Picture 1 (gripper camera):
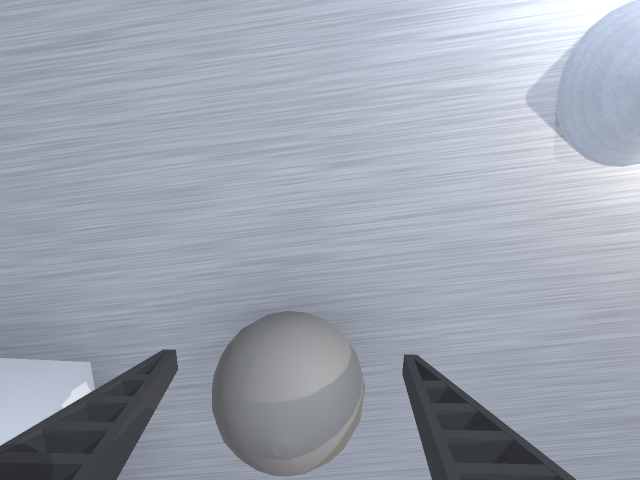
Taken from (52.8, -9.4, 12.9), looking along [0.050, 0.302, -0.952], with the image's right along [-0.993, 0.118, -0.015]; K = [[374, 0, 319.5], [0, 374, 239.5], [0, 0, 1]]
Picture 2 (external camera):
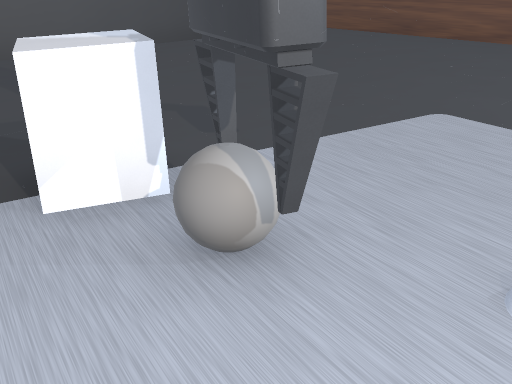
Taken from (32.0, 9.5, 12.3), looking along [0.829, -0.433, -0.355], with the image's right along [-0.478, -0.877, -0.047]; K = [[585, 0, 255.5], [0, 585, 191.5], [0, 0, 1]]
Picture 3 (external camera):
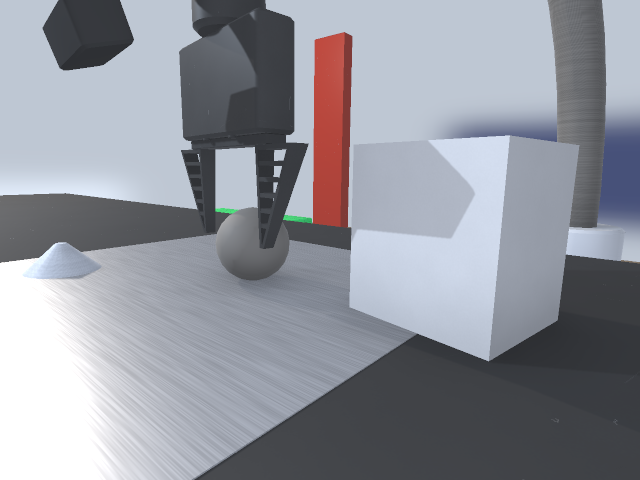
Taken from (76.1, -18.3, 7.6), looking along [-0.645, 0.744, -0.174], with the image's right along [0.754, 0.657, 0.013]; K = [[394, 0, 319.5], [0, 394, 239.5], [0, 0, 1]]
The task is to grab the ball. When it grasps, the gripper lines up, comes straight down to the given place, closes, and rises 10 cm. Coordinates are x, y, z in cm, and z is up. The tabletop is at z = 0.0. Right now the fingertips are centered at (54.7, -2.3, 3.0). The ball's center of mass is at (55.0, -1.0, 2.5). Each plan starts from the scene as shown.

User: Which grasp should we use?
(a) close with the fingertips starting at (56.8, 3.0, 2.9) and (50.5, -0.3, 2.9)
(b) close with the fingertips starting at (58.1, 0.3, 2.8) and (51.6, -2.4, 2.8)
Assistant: (b)
